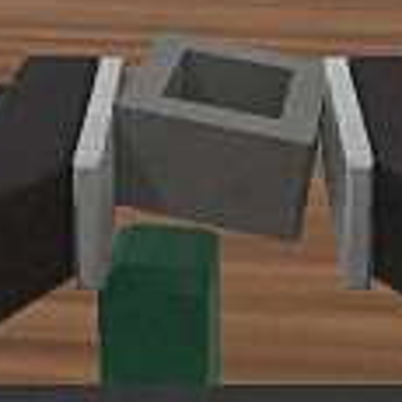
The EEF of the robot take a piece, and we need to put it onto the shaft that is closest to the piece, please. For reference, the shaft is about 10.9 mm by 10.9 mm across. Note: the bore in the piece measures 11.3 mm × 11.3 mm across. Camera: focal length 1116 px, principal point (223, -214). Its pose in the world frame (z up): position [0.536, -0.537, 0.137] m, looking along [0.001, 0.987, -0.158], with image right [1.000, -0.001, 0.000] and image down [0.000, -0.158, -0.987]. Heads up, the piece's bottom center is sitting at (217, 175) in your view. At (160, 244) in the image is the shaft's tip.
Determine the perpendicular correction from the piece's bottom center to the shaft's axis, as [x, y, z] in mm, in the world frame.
[-5.9, 3.4, 0.0]
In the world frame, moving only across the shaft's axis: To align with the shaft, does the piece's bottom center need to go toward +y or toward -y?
+y
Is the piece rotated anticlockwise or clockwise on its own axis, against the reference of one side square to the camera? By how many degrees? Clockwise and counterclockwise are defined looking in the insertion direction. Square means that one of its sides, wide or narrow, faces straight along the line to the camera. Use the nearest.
clockwise, 7 degrees
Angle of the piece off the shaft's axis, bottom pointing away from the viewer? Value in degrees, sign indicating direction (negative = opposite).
2
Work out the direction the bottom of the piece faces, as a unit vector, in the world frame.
[-0.12, 0.02, -0.99]
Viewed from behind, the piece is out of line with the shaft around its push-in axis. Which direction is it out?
Clockwise
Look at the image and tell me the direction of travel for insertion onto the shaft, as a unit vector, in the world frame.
[0.00, 0.00, -1.00]
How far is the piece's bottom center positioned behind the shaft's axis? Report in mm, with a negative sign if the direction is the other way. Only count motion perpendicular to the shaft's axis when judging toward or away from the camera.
-3.6
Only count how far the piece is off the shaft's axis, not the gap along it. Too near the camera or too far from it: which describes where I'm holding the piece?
Too near the camera.
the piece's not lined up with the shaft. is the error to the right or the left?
to the right
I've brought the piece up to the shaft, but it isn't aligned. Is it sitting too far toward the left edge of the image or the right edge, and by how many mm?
The right edge, 5.8 mm
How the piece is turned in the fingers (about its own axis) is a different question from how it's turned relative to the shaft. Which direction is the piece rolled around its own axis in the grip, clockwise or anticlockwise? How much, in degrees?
clockwise, 10 degrees
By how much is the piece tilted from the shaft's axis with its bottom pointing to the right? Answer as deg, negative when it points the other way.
-7
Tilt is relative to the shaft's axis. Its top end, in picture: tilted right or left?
right
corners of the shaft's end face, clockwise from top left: (132, 223), (200, 227), (191, 267), (118, 263)
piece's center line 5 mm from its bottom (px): (224, 128)
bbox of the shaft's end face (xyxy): [118, 223, 200, 267]
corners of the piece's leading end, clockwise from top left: (151, 116), (317, 150), (298, 246), (103, 204)
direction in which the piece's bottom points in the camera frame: [-0.12, 0.98, 0.18]
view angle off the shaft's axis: 59 degrees
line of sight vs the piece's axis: 61 degrees
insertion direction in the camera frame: [0.00, 0.99, 0.16]
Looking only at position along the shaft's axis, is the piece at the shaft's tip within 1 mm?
no
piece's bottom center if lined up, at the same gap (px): (160, 158)
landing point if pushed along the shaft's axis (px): (218, 263)
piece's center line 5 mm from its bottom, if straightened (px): (217, 127)
